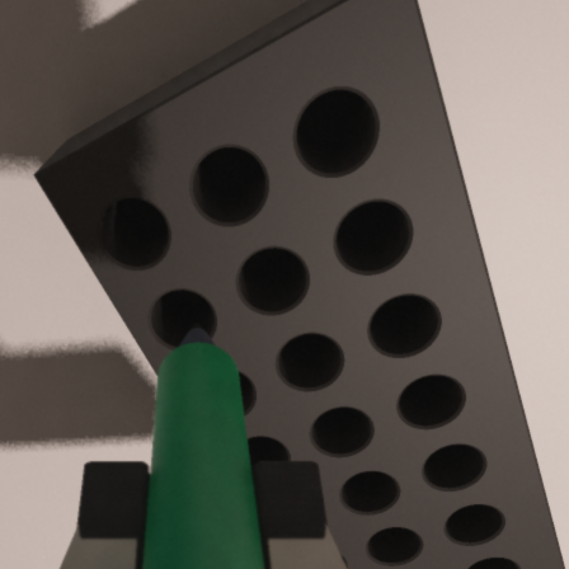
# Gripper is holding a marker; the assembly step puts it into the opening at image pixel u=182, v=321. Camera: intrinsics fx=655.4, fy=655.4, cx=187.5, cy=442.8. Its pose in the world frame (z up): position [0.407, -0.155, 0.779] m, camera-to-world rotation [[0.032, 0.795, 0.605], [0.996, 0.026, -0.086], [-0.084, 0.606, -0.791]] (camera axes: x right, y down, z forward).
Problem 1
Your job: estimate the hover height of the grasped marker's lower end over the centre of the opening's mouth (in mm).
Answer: 26.5
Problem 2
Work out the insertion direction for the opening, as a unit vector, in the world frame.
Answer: [0.00, 0.00, -1.00]
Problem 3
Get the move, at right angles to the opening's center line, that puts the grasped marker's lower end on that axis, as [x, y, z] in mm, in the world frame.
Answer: [12.2, -6.2, 0.0]
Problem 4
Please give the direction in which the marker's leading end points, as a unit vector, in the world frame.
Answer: [0.04, -0.08, -1.00]
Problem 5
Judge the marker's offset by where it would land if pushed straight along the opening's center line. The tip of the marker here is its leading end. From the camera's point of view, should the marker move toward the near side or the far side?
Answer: Toward the far side.
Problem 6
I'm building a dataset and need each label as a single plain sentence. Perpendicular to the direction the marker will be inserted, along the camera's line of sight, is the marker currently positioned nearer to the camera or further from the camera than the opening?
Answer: It is positioned nearer to the camera.
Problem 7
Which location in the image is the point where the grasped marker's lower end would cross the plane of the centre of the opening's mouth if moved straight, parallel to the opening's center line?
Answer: (204, 278)
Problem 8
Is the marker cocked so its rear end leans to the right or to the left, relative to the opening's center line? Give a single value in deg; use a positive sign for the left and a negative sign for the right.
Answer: -4
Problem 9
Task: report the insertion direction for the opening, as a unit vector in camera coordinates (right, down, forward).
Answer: [0.08, -0.61, 0.79]
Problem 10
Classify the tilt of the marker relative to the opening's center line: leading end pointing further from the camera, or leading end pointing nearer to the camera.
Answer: further
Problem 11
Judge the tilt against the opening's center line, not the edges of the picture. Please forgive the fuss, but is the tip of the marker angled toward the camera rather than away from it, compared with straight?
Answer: No
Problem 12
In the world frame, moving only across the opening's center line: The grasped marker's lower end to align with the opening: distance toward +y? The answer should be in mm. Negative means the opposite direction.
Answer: -6.2
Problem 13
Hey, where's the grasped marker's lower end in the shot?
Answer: (196, 326)
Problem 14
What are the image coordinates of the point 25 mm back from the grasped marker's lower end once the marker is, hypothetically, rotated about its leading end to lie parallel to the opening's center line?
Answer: (187, 384)
